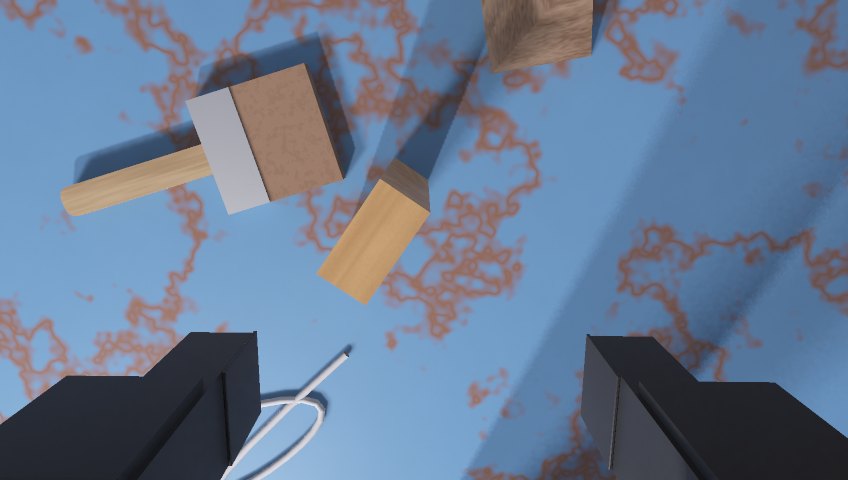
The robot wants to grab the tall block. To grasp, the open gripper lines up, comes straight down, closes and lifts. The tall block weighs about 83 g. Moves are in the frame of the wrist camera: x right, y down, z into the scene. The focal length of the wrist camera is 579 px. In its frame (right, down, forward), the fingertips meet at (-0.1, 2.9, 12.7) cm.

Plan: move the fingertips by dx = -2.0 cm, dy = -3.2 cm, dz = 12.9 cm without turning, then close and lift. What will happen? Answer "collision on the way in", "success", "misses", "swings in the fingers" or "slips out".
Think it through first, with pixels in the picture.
Open fingertips: (296, 232) and (457, 234)
Their height above the table: 9.9 cm
Way in: clear.
The fingers overlap it by 1.8 cm from their tips.
Width at the pads: 4.2 cm
Once gripped, the pads press on it head-on.
Weight: about 83 g
Center of mass: (382, 218), 0.1 cm horizontally from the middle of where it's gripped
The pads can hold that.
Answer: success
